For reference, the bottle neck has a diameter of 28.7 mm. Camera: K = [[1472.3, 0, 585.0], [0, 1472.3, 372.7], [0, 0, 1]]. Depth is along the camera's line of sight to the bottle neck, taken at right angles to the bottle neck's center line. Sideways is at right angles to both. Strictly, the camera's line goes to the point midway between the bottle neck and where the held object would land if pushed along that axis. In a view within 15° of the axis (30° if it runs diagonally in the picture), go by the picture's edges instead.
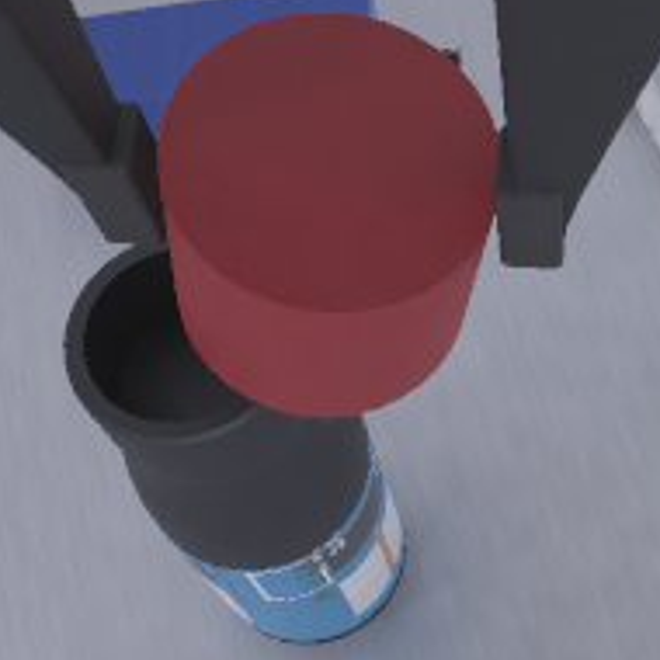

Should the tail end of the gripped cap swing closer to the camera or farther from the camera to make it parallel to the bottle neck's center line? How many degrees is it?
6° farther
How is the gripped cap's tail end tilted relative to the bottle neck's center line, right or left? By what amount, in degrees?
9° right
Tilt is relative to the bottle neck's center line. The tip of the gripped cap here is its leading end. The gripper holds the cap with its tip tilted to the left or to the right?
The tip is tilted to the left.
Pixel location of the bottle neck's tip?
(179, 333)
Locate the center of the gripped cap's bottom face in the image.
(324, 283)
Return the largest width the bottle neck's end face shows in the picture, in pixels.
229
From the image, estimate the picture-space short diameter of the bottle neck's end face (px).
198
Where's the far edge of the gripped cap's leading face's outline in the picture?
(268, 165)
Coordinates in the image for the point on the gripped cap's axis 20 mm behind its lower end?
(330, 206)
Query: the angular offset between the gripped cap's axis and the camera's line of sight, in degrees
24
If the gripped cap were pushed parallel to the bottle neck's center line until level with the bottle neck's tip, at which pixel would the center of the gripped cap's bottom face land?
(334, 310)
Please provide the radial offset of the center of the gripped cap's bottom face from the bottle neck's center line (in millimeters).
19.0
